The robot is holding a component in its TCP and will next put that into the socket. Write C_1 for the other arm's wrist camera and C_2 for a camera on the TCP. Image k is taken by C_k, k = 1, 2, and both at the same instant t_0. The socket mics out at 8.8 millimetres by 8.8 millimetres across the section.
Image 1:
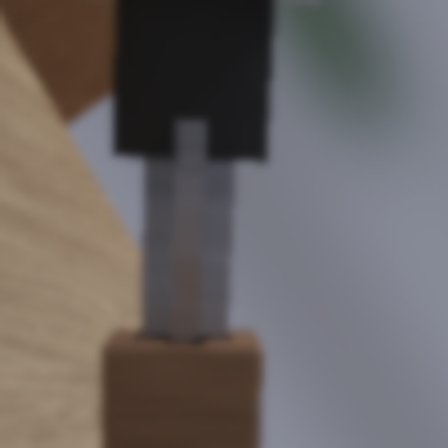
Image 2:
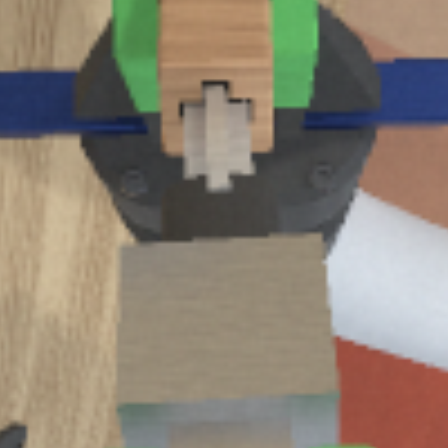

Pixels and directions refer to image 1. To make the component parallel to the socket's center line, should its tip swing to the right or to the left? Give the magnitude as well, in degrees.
1 degree right
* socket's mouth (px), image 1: [183, 337]
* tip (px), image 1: [183, 334]
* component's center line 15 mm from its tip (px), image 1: [189, 155]
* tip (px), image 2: [216, 111]
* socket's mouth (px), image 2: [216, 111]
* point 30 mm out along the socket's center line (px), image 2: [218, 293]
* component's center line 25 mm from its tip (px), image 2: [222, 260]
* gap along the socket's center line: 0.2 mm
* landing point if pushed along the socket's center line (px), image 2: [216, 110]
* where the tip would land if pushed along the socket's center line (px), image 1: [183, 337]
